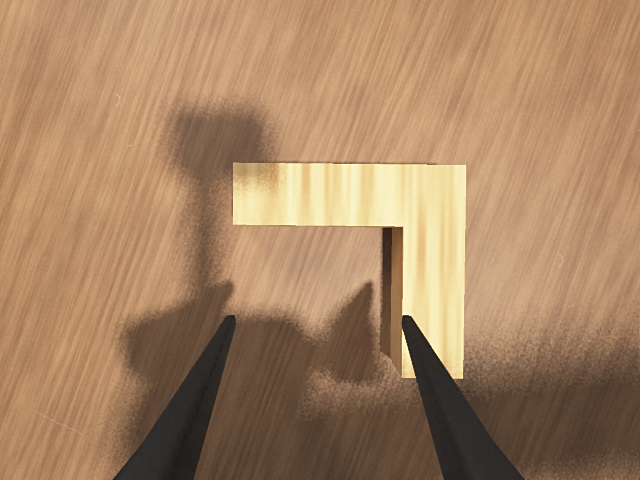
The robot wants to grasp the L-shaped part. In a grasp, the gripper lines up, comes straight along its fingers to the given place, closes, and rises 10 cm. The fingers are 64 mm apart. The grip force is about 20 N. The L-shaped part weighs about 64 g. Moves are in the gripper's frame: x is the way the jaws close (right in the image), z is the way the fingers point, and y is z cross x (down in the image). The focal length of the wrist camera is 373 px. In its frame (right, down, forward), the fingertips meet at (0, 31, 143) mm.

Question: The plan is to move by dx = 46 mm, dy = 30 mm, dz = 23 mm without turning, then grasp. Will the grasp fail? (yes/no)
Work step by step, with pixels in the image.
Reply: Open fingertips: (349, 340) and (483, 340)
Their height above the table: 6 mm
Way in: clear.
The fingers overlap it by 22 mm from their tips.
Width at the pads: 26 mm
Once gripped, the pads press on it head-on.
Weight: about 64 g
Center of mass: (378, 237)
The pads can hold that.
Answer: no

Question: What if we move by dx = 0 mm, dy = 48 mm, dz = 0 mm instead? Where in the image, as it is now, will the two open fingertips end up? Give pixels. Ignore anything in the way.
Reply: (246, 407) and (391, 407)

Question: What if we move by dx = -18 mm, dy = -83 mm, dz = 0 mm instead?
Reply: (146, 87) and (368, 88)
